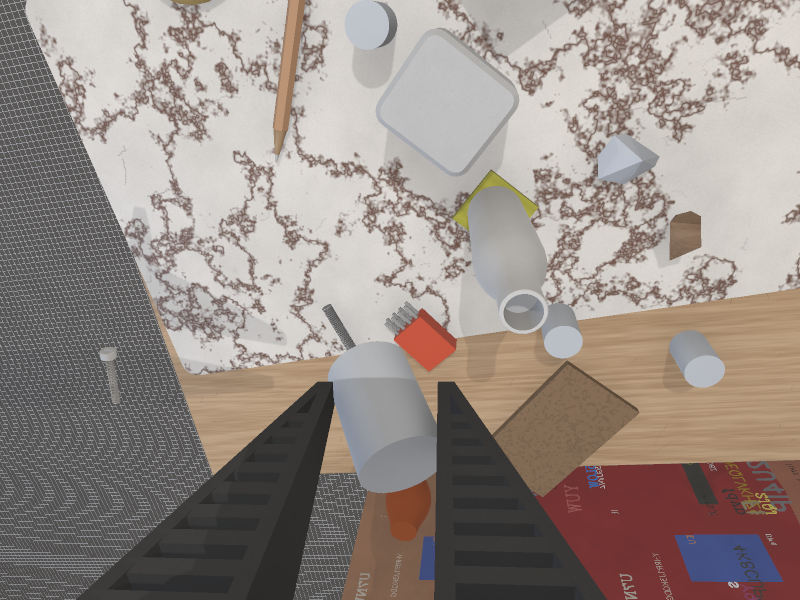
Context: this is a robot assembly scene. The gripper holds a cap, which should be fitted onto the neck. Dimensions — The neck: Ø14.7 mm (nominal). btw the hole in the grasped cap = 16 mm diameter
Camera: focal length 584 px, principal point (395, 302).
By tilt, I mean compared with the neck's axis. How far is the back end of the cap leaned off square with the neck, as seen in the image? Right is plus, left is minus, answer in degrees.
22°
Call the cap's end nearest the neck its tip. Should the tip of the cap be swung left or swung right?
It should be swung right.
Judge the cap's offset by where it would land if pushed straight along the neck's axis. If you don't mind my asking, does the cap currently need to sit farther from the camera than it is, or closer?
farther
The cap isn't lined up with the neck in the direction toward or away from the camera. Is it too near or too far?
Too near
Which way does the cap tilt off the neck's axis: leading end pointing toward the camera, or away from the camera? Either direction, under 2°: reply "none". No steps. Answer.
toward
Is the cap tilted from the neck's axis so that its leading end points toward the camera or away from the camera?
toward
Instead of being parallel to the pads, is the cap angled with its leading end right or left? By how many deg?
21° left
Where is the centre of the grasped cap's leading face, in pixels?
(367, 369)
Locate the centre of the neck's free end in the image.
(523, 312)
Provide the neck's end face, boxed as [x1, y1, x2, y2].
[499, 289, 548, 334]
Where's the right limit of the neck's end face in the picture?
(548, 312)
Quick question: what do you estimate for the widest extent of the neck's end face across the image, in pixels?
50
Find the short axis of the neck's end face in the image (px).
44
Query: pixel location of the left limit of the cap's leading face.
(328, 381)
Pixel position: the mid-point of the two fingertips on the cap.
(385, 391)
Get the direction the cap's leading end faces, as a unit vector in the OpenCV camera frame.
[-0.31, -0.65, 0.69]
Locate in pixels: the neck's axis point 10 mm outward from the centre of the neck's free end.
(527, 326)
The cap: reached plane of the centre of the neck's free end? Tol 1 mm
no
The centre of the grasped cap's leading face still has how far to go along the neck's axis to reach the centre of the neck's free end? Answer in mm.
46.7 mm
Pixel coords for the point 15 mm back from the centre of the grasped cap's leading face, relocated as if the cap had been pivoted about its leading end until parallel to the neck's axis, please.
(357, 404)
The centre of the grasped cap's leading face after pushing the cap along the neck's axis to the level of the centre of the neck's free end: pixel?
(387, 295)
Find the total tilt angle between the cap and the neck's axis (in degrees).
31
